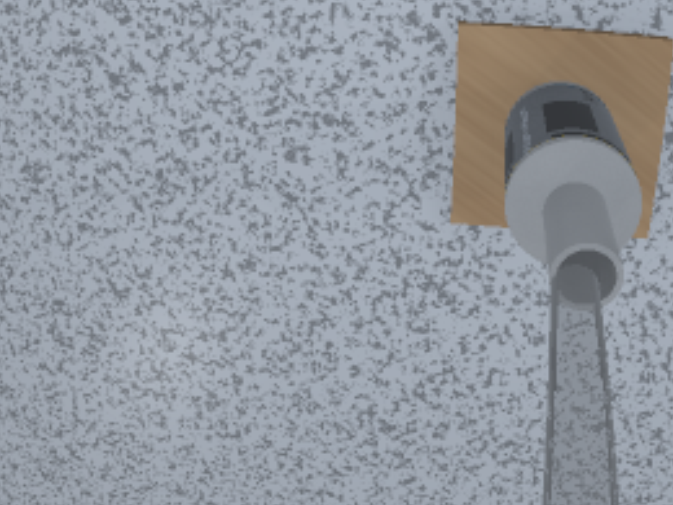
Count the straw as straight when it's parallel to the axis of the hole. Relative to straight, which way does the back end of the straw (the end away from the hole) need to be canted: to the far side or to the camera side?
Far side

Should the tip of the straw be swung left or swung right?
It should be swung left.

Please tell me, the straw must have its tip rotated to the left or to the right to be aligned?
To the left.

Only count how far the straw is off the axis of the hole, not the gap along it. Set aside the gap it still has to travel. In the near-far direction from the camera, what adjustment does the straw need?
Move it farther from the camera.

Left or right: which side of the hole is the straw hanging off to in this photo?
left
